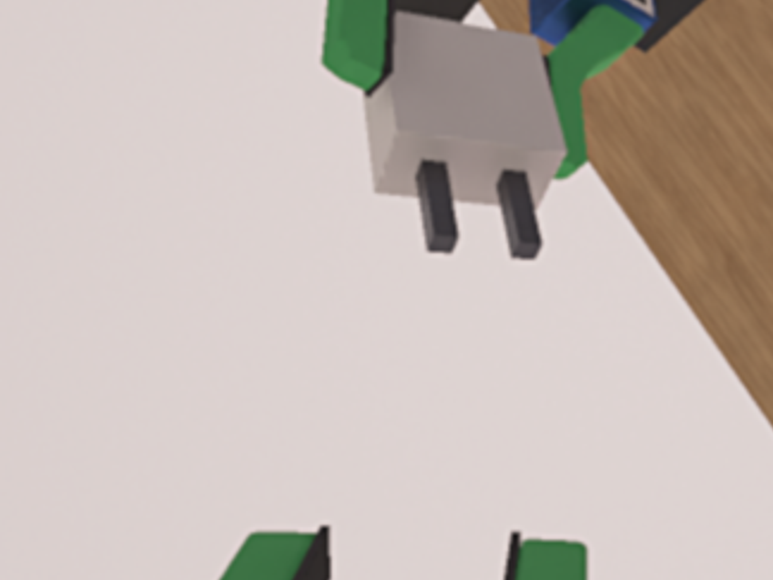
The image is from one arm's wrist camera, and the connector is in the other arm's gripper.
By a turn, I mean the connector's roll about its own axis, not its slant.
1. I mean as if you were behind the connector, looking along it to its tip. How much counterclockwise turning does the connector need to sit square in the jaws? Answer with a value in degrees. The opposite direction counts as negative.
+18
